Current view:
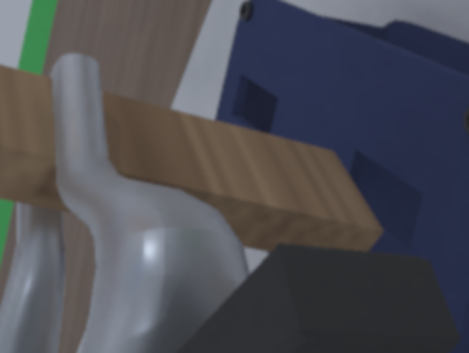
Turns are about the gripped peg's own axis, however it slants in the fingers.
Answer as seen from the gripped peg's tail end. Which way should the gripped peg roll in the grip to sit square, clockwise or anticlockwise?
Clockwise
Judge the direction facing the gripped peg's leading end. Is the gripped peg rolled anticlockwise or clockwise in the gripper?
Clockwise
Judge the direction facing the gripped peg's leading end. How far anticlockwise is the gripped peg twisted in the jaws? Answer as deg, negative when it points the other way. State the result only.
-14.6
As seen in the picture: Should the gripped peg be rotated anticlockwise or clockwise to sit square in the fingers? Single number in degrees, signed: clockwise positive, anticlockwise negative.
14.6
